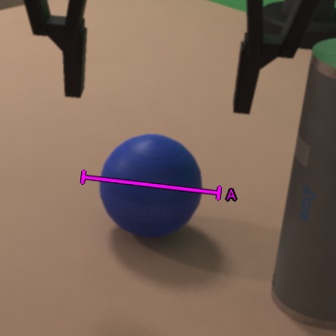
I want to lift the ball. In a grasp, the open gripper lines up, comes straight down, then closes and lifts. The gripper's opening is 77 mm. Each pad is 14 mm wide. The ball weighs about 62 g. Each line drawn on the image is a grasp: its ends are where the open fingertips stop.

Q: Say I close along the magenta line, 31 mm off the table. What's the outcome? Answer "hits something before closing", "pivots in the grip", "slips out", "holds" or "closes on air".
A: holds
